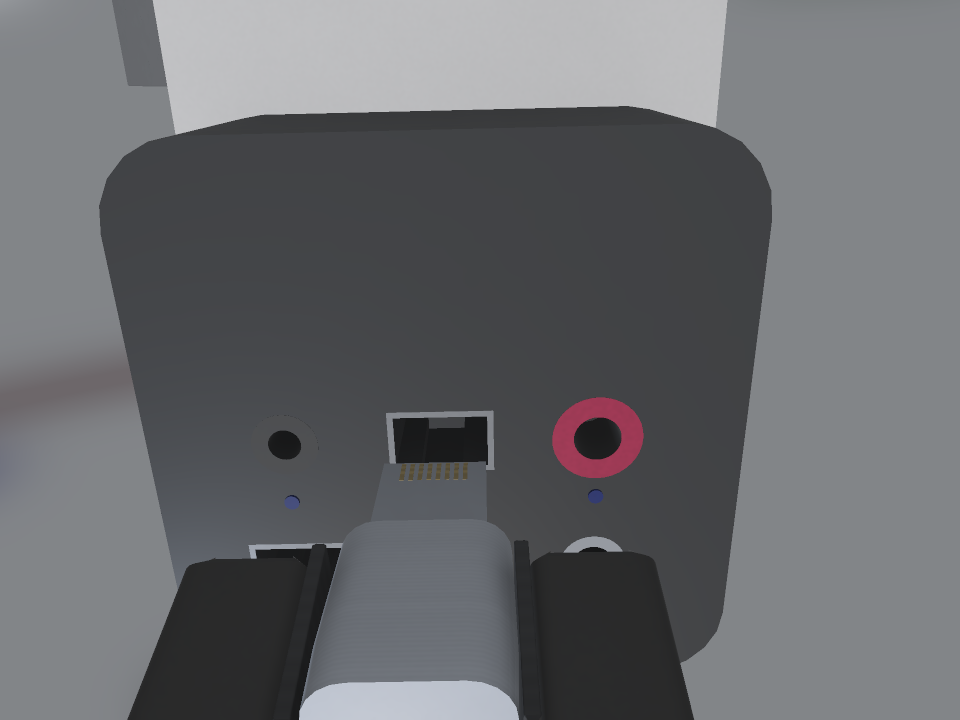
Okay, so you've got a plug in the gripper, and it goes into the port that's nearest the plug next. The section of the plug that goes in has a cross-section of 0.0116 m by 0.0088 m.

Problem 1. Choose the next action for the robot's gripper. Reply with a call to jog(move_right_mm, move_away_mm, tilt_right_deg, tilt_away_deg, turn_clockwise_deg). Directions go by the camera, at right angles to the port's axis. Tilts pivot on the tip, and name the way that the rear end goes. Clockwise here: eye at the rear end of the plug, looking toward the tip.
jog(0.0, -0.1, 0, 0, 0)
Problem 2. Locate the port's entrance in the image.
(440, 441)
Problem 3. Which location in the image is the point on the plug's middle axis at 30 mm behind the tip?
(415, 690)
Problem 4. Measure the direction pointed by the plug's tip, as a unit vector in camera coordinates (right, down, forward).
[0.00, -0.37, 0.93]
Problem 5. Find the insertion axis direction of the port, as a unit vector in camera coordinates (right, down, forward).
[0.00, -0.37, 0.93]
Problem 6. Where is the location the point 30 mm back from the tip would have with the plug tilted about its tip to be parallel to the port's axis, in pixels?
(416, 690)
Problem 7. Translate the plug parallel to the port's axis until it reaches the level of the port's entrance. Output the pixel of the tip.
(440, 442)
